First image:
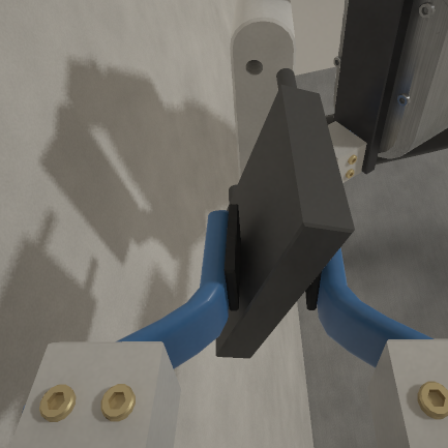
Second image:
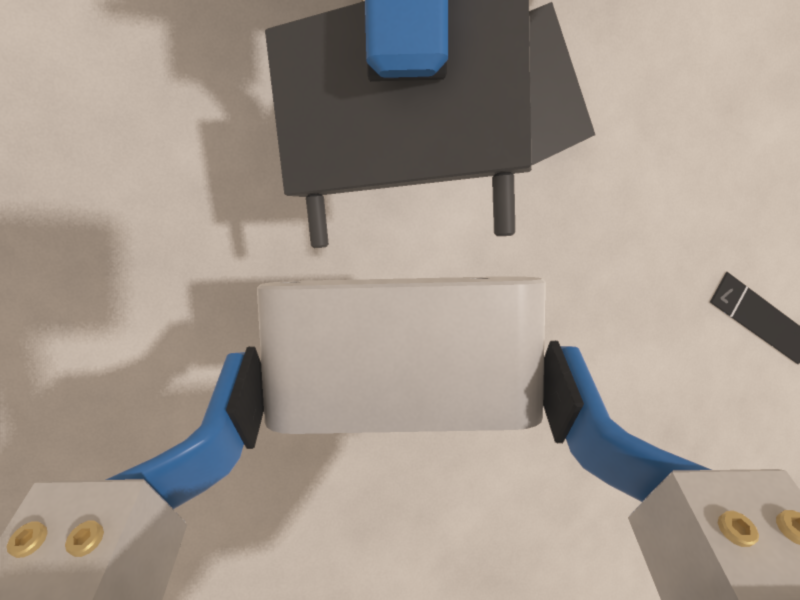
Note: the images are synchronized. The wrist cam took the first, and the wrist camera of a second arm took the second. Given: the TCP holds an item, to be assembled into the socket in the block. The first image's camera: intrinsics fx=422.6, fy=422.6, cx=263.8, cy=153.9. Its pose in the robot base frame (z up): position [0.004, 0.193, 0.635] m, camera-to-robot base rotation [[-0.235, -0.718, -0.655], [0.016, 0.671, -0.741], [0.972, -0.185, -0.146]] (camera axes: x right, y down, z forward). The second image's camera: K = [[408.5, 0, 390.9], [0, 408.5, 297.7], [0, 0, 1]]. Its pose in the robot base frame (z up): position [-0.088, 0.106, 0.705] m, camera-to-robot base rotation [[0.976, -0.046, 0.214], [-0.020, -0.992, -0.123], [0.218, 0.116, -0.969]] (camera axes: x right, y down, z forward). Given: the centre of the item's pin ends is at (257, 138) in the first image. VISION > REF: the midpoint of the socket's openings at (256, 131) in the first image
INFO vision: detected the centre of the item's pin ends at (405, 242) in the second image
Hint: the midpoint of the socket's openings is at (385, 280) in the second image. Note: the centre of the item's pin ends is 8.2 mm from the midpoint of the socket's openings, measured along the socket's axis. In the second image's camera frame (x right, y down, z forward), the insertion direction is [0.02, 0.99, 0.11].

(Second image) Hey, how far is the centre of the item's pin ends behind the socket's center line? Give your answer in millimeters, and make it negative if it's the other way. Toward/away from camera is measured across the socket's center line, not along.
-0.5

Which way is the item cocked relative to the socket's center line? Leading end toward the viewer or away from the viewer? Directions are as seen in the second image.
Away

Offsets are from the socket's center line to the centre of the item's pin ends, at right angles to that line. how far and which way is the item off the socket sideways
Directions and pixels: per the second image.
4.6 mm right

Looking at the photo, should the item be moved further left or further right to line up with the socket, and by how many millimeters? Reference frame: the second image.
Further left, 4.6 mm

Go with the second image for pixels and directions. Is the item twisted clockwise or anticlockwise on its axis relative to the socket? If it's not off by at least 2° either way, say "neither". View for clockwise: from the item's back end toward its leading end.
Clockwise

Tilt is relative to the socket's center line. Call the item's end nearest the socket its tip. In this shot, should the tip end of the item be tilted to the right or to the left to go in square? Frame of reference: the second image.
It should be tilted to the left.

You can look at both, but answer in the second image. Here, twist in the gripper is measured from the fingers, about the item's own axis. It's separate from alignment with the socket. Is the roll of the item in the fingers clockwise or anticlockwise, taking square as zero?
Clockwise
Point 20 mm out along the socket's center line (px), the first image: (255, 182)
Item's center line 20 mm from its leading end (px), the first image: (262, 197)
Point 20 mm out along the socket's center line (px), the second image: (382, 187)
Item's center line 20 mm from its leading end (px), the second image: (398, 146)
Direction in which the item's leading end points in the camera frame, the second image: [0.08, 0.98, 0.17]
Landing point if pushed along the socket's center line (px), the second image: (405, 280)
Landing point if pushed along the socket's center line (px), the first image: (257, 119)

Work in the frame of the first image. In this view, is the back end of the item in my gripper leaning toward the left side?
No

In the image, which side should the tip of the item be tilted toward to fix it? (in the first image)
Right
